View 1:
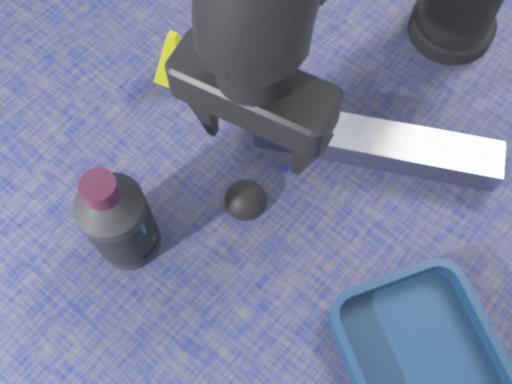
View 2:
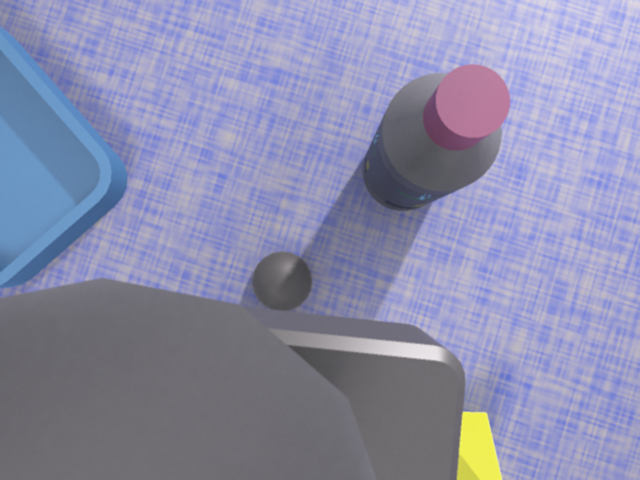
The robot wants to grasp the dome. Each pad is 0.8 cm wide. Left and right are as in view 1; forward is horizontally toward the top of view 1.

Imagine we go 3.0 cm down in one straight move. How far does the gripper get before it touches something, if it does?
All the way
